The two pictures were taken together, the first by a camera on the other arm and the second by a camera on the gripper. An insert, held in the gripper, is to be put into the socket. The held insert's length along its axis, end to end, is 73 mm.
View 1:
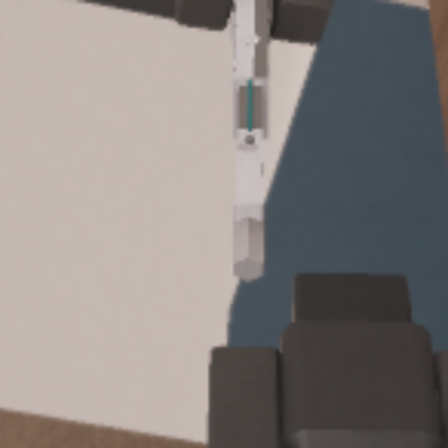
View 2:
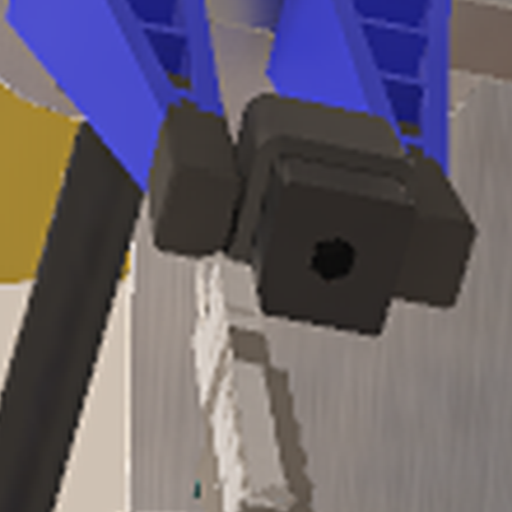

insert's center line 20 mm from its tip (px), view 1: [249, 148]
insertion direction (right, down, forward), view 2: [0.00, -0.36, 0.93]
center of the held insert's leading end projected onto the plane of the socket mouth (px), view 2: [211, 248]
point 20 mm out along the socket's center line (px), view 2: [365, 346]
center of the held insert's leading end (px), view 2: [216, 271]
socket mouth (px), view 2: [333, 260]
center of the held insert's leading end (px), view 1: [247, 269]
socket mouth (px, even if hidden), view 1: [347, 317]

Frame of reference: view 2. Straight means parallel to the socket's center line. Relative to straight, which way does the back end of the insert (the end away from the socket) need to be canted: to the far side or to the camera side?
Camera side

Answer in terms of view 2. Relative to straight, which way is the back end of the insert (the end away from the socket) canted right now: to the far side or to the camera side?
Far side
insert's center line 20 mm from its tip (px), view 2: [234, 378]
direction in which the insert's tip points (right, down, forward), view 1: [-0.03, 0.69, -0.73]

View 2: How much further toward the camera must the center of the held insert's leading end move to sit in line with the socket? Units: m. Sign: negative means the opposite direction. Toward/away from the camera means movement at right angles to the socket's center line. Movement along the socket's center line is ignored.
-0.0041

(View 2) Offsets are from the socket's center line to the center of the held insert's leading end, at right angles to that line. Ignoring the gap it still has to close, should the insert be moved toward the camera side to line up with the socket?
No
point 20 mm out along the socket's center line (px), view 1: [338, 197]

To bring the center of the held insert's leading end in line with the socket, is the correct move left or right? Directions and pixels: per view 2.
right

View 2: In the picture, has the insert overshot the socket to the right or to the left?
It has overshot to the left.
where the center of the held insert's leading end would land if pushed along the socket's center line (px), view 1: [247, 307]

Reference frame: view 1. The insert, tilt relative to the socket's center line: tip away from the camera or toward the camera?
away

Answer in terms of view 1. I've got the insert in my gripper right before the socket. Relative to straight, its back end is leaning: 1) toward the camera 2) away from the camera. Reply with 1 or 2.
1
